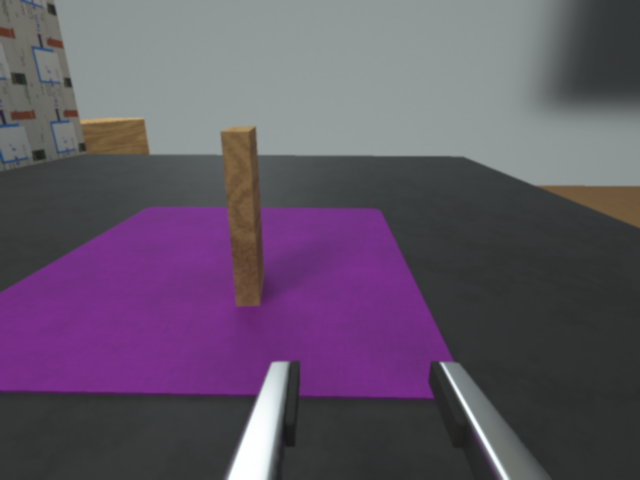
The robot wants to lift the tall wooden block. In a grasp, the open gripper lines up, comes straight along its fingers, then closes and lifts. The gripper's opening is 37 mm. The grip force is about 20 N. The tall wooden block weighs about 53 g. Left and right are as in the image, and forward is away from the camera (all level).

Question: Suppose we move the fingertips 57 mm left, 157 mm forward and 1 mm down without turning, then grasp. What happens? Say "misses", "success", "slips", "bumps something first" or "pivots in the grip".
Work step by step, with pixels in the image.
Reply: Open fingertips: [229, 215] and [282, 215]
Their height above the table: 56 mm
Way in: clear.
The fingers overlap it by 27 mm from their tips.
Width at the pads: 17 mm
Once gripped, the pads press on it head-on.
Weight: about 53 g
Center of mass: [246, 215]
The pads can hold that.
Answer: success

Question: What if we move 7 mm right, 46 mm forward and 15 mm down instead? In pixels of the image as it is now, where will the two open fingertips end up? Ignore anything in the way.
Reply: [323, 324] and [411, 325]

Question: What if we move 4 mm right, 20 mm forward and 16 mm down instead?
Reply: [315, 368] and [420, 368]

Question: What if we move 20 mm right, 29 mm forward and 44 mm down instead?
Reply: [354, 409] and [446, 409]

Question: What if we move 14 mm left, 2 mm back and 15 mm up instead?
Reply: [246, 330] and [384, 330]
